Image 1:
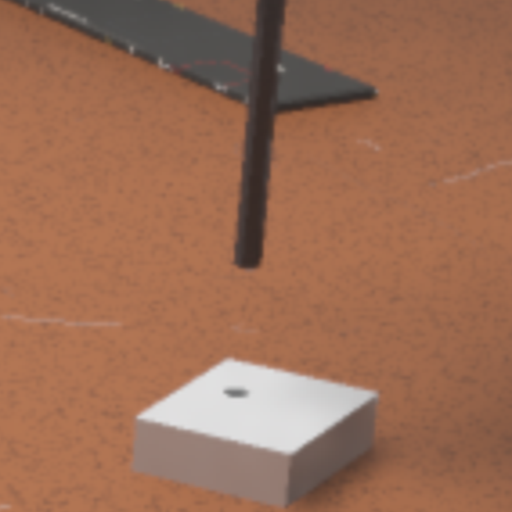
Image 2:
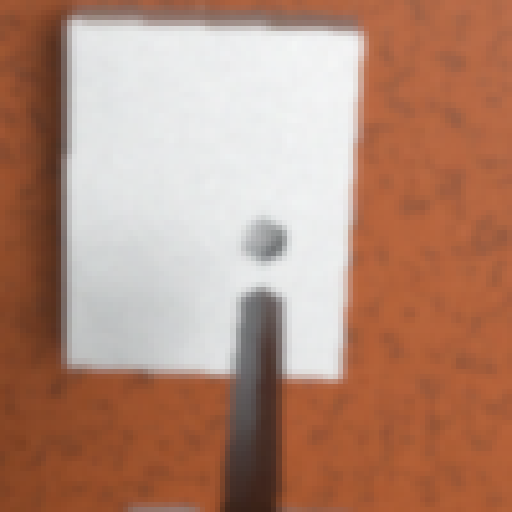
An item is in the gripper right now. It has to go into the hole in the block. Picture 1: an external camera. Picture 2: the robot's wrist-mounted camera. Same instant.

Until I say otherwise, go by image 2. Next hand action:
It's lined up and straight, so slide it straight in.
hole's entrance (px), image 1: [236, 392]
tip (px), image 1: [247, 266]
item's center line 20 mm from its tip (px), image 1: [260, 125]
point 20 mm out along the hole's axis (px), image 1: [249, 255]
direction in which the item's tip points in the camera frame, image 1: [0.00, 0.91, 0.41]
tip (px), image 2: [261, 309]
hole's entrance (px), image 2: [263, 240]
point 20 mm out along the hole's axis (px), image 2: [259, 315]
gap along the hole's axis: 0.018 m
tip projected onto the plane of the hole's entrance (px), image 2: [265, 240]
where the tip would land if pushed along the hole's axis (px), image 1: [235, 392]
